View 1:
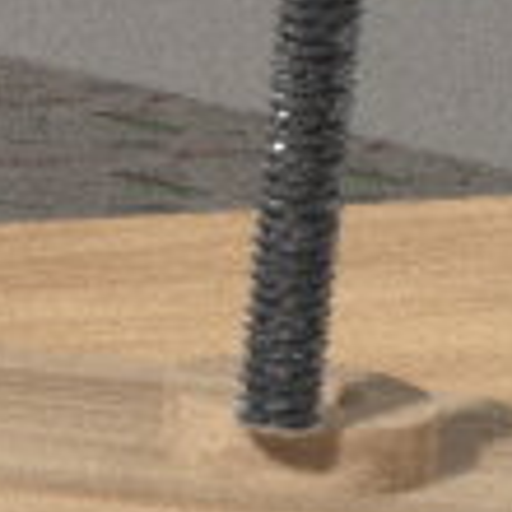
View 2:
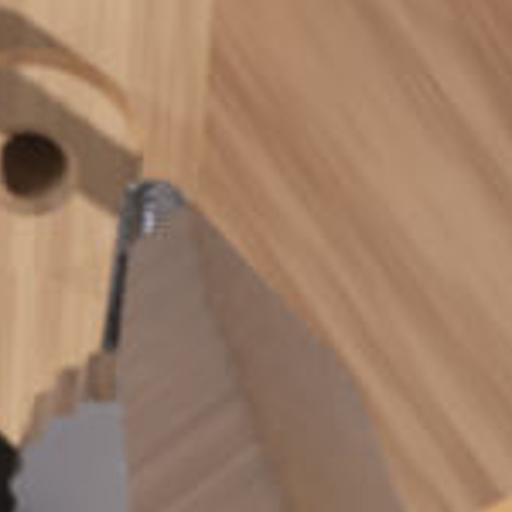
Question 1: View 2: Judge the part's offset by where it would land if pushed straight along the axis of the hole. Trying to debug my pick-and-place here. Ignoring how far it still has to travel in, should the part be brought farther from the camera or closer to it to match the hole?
Closer
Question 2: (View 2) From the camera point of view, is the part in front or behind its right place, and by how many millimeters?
Behind, 1.8 mm
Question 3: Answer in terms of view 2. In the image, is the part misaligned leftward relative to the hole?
No
